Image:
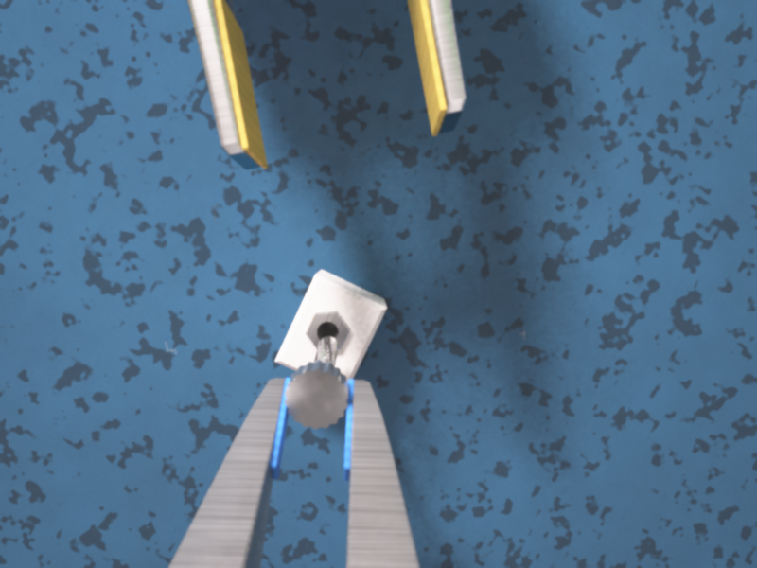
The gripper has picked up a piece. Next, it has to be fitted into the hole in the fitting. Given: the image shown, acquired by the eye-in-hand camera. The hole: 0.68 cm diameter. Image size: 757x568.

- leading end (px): (328, 345)
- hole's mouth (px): (327, 332)
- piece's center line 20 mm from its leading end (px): (323, 370)
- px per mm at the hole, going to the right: 3.2
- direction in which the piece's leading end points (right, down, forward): [-0.01, -0.20, 0.98]
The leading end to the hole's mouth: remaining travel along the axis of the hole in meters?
Unclear from nearly end-on: roughly 0.0020 to 0.0190 m. A look from the side would settle it.
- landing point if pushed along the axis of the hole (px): (330, 340)
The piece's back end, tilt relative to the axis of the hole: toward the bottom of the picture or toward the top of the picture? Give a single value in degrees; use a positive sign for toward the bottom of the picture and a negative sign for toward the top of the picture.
6
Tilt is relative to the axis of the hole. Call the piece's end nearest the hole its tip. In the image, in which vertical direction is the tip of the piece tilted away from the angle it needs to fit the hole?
Up
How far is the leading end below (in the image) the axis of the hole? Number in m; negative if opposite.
0.0026
